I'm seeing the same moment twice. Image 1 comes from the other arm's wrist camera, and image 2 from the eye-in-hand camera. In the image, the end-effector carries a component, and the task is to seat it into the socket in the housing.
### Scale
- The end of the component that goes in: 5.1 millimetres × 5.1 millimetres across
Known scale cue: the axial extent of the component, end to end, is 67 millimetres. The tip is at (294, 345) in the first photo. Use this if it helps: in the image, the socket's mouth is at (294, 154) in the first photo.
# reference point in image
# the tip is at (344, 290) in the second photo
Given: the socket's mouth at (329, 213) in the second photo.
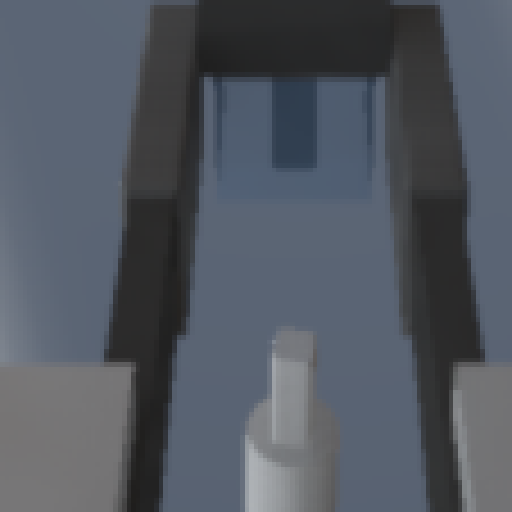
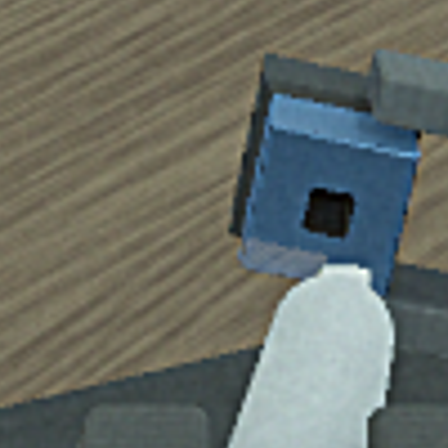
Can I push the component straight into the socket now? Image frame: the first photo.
No. Swing the component's rear end 5 degrees toward the camera, pivoting on its tip. Turn it 10 degrees clockwise, as seen from its rear end. Move the component 0.11 cm away from the camera. Then push it straight in.
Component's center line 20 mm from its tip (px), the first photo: (293, 447)
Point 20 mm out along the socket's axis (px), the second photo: (332, 263)
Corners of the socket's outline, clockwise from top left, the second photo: (311, 185), (357, 195), (347, 240), (301, 230)
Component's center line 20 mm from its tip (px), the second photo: (329, 349)
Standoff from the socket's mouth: 2.89 cm
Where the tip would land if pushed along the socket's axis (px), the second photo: (338, 215)
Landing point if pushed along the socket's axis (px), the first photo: (294, 160)
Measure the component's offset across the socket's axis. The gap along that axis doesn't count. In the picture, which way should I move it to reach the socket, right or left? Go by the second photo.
left
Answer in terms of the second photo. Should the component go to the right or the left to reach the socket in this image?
The left
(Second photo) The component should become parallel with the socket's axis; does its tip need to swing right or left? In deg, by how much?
5 degrees left
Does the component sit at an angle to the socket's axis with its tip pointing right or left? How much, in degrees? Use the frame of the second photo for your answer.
5 degrees right
